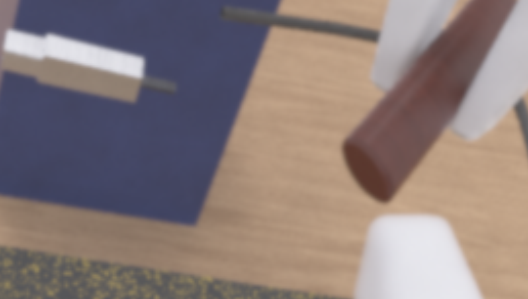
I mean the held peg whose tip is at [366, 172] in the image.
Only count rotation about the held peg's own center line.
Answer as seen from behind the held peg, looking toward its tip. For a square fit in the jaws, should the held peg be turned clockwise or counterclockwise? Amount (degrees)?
clockwise, 32°
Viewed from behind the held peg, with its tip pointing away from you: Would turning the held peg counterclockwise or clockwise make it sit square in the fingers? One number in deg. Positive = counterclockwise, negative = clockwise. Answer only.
-32
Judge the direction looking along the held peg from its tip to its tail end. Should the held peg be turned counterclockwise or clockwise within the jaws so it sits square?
counterclockwise
